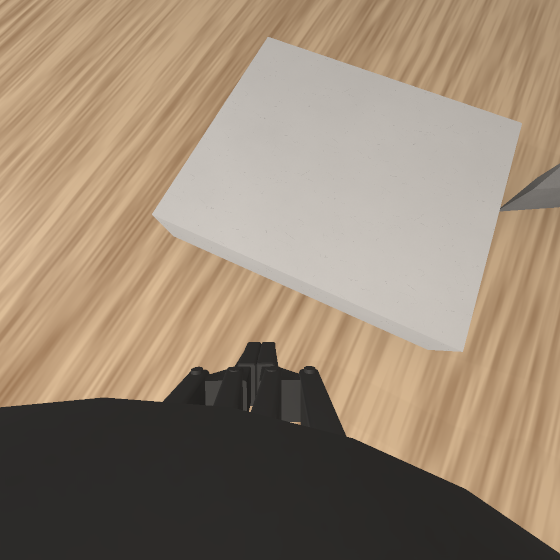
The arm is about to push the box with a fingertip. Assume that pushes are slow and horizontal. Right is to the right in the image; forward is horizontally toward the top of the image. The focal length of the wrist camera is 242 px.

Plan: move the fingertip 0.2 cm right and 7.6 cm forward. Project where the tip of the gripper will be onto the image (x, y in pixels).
(267, 238)

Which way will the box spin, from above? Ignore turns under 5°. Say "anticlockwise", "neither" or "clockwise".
clockwise

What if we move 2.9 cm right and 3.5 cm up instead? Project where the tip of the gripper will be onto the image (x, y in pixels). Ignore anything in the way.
(320, 363)

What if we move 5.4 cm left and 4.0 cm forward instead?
(176, 290)
